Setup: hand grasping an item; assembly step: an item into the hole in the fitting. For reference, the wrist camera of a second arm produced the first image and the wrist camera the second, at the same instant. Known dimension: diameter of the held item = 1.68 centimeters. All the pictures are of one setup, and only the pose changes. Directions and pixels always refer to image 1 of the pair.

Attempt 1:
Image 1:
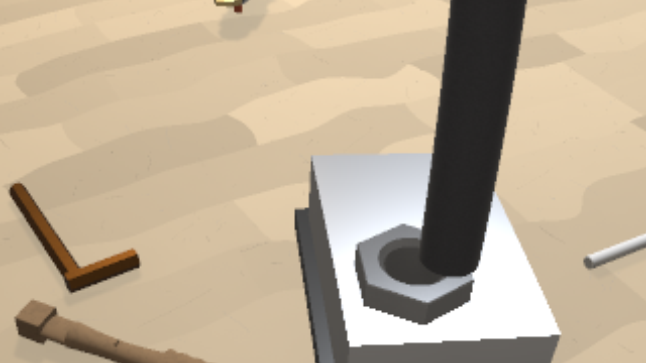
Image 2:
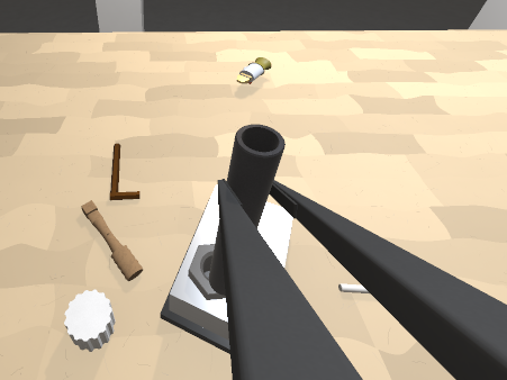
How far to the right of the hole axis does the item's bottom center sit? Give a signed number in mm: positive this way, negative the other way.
9.2
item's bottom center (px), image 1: [449, 256]
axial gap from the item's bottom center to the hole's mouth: 10.4 mm

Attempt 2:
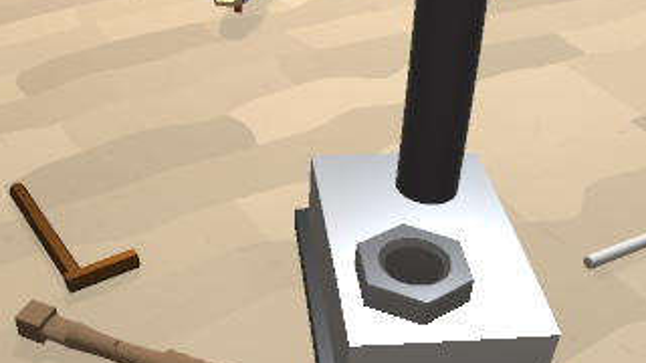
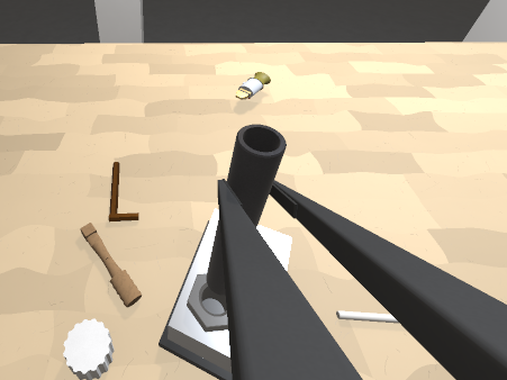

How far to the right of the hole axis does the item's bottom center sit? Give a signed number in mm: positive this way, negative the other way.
0.0
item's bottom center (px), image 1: [426, 186]
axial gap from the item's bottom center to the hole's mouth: 25.9 mm

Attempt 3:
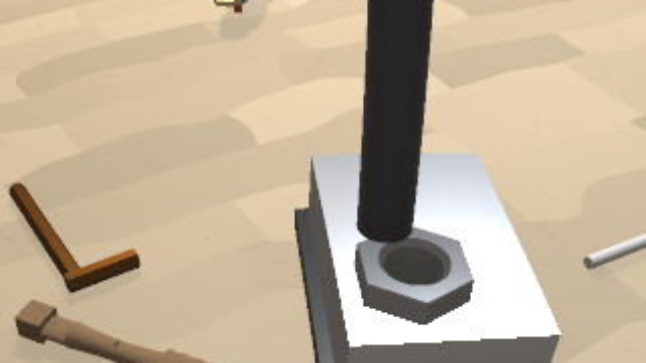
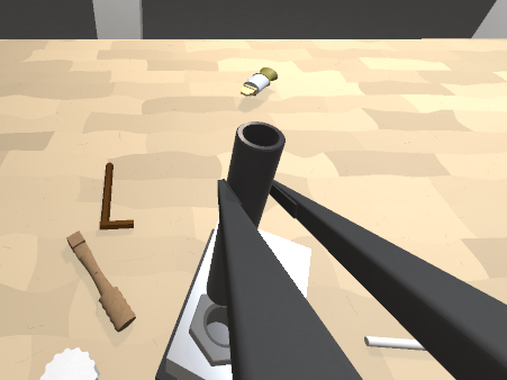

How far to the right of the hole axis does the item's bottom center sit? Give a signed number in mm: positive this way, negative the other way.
-10.2
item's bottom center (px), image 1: [384, 226]
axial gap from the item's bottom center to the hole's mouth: 0.6 mm

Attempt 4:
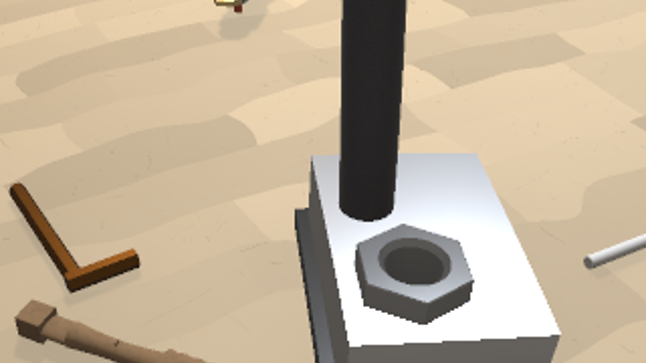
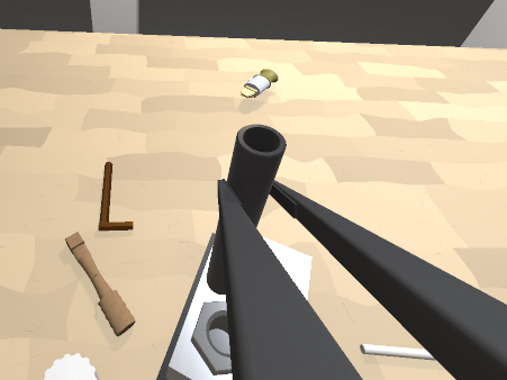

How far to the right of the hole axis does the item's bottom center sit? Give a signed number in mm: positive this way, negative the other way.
-16.3
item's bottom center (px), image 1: [366, 204]
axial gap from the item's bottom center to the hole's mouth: 3.3 mm

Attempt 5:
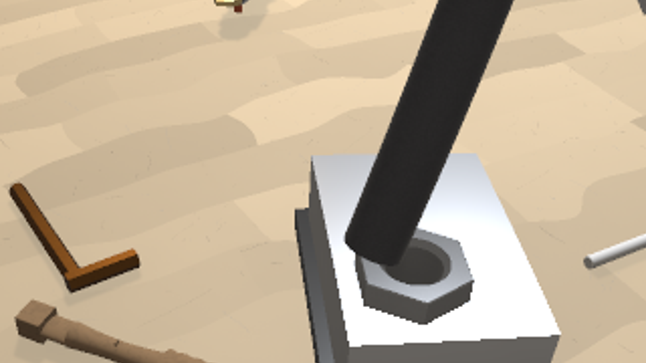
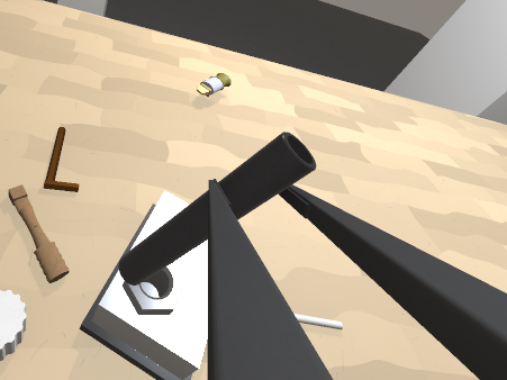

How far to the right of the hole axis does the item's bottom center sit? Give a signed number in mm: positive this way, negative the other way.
-11.9
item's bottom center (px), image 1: [373, 247]
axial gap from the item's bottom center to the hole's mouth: 11.6 mm
